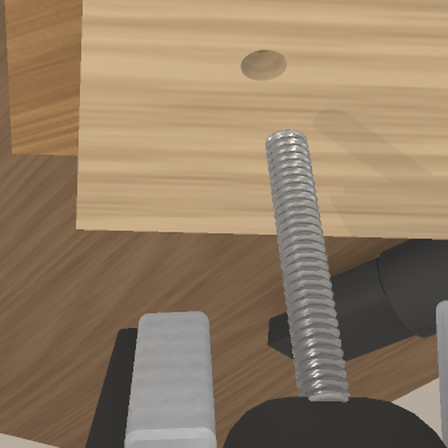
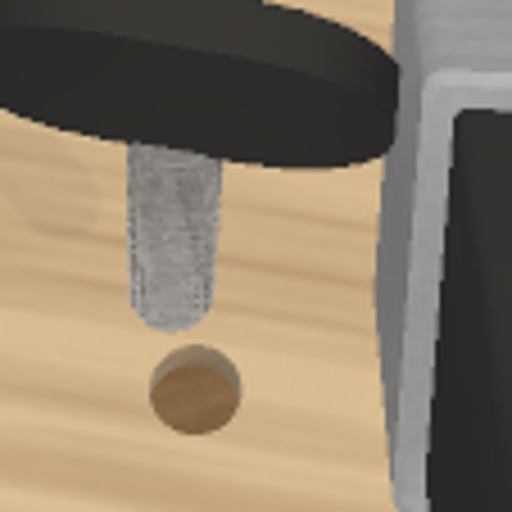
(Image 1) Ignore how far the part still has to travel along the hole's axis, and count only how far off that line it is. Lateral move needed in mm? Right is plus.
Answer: -1.4 mm
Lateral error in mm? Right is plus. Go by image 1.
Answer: 1.4 mm
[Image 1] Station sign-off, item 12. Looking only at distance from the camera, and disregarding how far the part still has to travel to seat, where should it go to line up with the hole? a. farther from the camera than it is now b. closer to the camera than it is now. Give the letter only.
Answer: b
